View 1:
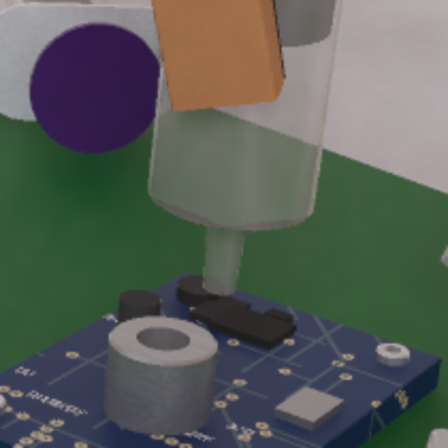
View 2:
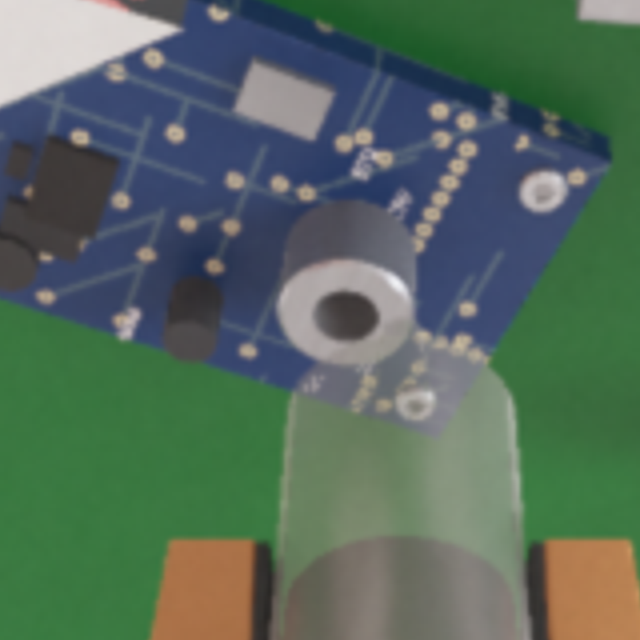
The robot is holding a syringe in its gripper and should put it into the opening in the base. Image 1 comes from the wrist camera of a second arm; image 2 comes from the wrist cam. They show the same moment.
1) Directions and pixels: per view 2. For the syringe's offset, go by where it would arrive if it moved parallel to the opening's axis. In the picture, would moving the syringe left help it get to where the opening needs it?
Yes
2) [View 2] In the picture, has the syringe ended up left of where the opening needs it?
No
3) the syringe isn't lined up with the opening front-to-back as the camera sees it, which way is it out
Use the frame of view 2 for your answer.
forward, toward the camera
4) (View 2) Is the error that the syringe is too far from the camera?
No
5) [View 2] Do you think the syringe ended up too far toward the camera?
Yes
